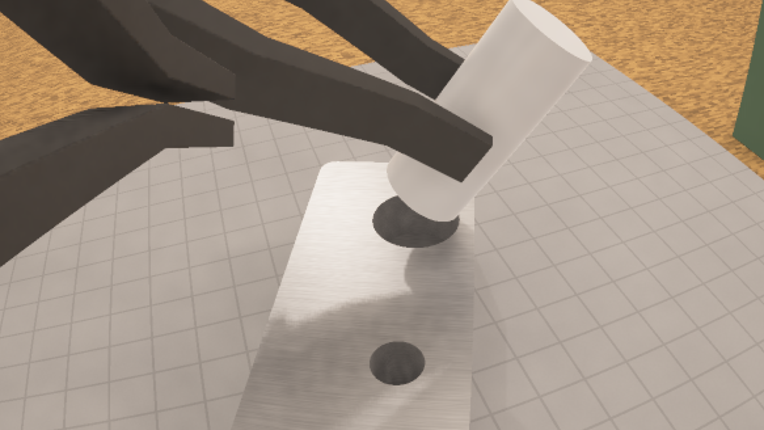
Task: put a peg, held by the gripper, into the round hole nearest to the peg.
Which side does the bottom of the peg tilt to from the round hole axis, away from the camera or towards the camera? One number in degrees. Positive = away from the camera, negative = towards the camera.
3
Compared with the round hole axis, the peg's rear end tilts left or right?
Right
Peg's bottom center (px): (423, 187)
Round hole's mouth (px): (415, 218)
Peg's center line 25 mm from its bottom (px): (465, 136)
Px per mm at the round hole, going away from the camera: 1.8
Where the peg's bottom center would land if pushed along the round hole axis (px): (424, 219)
